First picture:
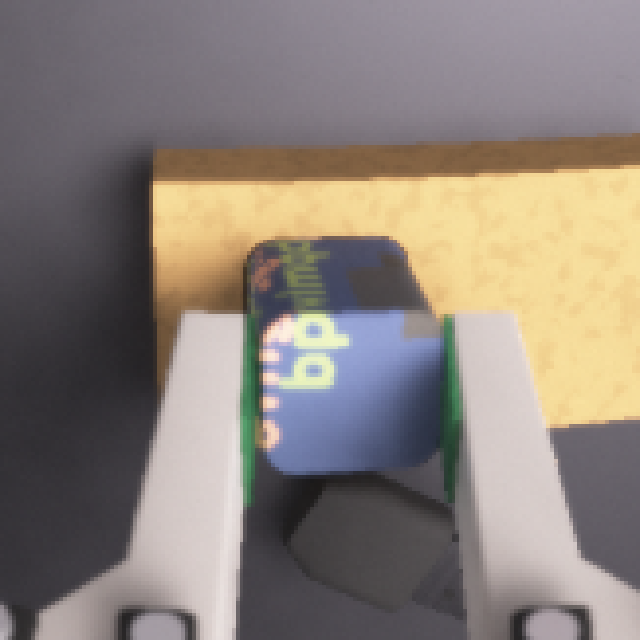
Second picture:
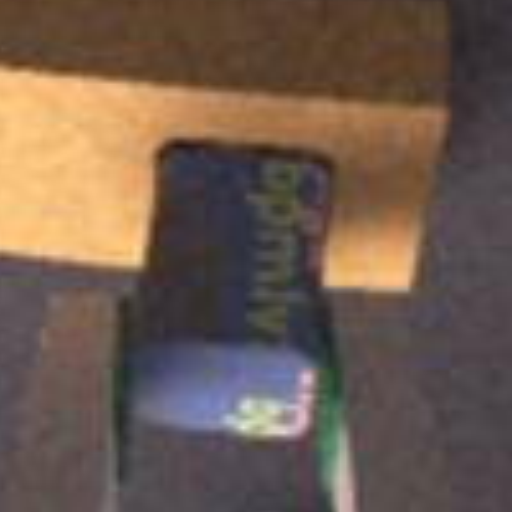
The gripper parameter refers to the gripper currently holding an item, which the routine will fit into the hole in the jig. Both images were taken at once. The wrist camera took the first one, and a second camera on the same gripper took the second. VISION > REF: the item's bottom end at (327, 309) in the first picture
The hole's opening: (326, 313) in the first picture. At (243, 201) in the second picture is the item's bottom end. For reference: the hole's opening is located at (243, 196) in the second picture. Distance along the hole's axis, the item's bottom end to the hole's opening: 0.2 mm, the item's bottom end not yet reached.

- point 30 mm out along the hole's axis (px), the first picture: (357, 413)
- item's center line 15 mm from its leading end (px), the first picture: (341, 355)
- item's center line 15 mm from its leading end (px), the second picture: (230, 305)
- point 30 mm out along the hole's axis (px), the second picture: (216, 416)
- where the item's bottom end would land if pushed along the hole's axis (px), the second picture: (243, 199)
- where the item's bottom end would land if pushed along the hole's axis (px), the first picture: (326, 308)
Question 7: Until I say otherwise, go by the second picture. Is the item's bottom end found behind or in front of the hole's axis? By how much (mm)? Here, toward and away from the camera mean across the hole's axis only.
0.6 mm behind
